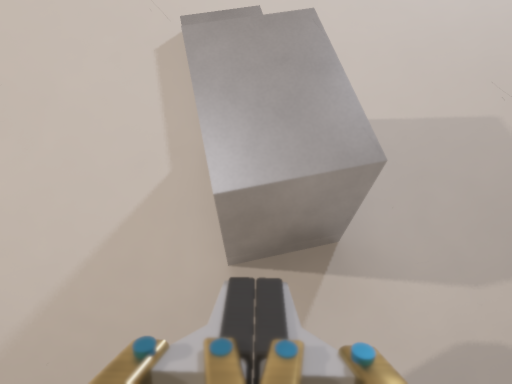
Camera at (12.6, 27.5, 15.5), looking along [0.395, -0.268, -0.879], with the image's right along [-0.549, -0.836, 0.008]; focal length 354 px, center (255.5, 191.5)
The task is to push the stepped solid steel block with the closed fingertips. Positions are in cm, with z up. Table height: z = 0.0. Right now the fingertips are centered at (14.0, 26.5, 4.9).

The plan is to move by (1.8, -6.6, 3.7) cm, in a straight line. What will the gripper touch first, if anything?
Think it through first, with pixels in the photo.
Path of the gripper's tip: (254, 315) to (425, 89)
Height above the table: 4.9 cm to 8.7 cm
Nothing is in the way.
Answer: Nothing

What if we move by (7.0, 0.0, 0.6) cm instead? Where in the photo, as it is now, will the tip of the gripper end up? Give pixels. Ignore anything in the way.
(144, 137)

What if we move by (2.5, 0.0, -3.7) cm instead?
(219, 276)

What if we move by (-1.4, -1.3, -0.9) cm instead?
(314, 335)

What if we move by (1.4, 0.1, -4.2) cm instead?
(232, 304)

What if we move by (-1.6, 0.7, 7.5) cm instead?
(289, 380)
